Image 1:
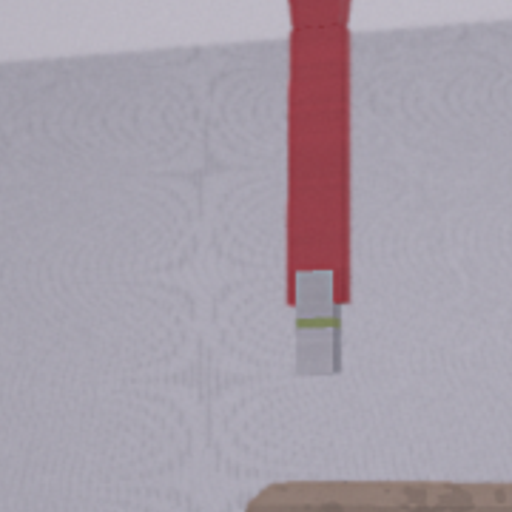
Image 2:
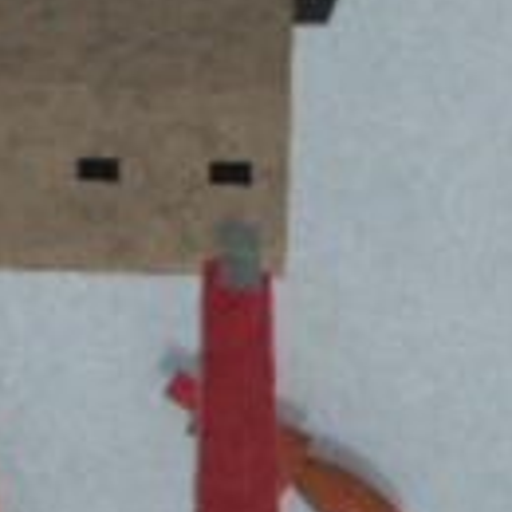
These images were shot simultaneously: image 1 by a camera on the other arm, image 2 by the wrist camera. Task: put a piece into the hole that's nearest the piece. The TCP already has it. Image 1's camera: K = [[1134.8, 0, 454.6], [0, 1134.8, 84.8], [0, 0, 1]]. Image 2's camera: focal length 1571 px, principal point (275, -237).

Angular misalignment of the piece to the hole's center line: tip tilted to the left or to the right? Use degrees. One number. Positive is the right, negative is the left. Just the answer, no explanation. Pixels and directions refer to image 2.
-2
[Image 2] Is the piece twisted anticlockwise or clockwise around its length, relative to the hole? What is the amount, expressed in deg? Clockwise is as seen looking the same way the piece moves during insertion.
Unclear from this view: somewhere between 23° clockwise and 8° anticlockwise. I'd look again from closer, or from another side.
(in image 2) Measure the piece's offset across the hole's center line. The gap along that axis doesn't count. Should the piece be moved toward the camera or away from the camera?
away from the camera
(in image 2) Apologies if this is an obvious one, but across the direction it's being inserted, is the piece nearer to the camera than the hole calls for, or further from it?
nearer
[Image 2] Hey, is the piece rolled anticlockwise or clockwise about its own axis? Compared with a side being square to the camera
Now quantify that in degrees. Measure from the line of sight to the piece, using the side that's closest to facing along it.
Can't tell exactly from this view: somewhere between 28° clockwise and 2° anticlockwise. I'd look again from closer, or from another side.
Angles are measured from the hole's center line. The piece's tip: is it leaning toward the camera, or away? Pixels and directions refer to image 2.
away
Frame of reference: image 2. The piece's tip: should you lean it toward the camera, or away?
toward
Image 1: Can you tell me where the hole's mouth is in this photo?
(325, 482)
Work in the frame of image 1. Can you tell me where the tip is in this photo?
(318, 374)
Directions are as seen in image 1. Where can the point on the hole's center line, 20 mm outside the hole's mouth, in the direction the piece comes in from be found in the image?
(334, 258)
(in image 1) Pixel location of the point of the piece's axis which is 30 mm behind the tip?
(319, 58)
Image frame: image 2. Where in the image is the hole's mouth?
(230, 173)
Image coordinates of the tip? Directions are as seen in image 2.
(236, 228)
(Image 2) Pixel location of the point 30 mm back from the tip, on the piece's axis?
(236, 497)
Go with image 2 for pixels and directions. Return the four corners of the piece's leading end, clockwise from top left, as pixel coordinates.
(220, 213), (259, 222), (252, 243), (213, 235)
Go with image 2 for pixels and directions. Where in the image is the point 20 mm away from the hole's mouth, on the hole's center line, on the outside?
(220, 327)
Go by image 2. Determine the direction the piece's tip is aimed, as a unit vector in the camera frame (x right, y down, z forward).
[-0.02, -0.36, 0.93]
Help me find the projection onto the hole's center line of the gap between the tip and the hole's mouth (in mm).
9.2 mm
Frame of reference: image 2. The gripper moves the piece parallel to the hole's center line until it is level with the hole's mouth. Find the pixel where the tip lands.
(240, 163)
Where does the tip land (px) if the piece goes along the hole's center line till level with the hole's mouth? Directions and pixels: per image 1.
(313, 482)
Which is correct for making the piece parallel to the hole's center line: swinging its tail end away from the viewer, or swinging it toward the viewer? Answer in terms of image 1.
Away
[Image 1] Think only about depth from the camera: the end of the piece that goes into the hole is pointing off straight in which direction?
Away from the camera
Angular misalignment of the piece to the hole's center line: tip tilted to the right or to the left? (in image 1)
Right
